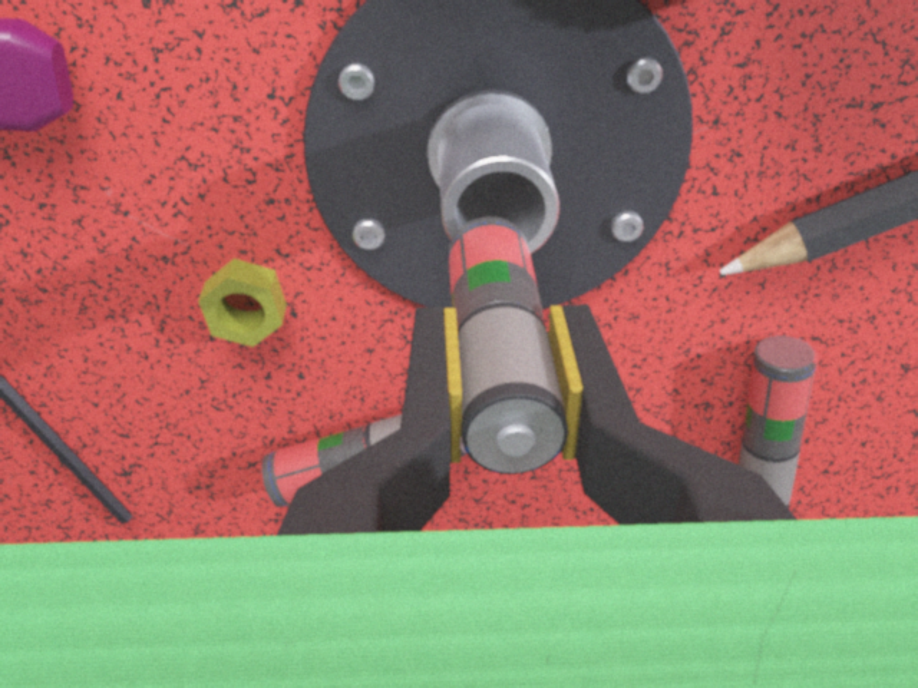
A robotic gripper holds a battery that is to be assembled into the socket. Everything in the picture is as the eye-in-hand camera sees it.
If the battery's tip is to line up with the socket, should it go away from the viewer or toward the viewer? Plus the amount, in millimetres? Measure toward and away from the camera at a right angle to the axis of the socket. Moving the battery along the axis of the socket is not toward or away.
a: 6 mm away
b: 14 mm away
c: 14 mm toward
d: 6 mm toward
d
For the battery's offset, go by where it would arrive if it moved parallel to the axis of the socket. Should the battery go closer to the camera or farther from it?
Closer
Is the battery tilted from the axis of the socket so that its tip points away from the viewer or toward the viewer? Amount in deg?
0°
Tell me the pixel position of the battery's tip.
(488, 251)
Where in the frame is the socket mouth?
(500, 213)
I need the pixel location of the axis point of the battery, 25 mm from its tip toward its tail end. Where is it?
(499, 330)
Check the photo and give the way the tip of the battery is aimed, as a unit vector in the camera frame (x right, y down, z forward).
[-0.05, -0.58, 0.81]
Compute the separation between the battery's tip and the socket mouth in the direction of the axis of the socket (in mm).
2
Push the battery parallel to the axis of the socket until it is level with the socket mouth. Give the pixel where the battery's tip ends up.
(487, 244)
